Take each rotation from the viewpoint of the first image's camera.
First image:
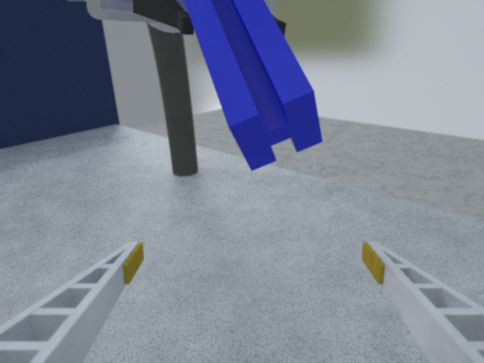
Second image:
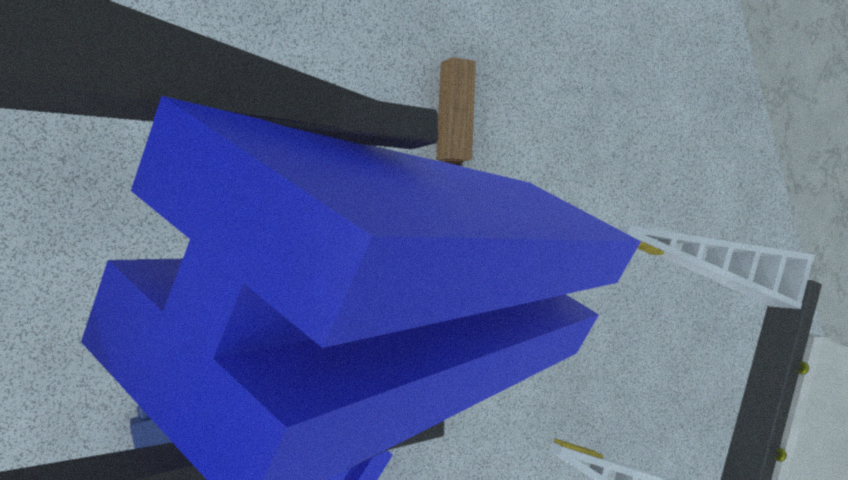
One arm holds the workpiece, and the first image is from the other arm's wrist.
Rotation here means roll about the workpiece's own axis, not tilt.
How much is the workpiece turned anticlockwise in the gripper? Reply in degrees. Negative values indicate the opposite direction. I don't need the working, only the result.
30

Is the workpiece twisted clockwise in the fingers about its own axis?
No
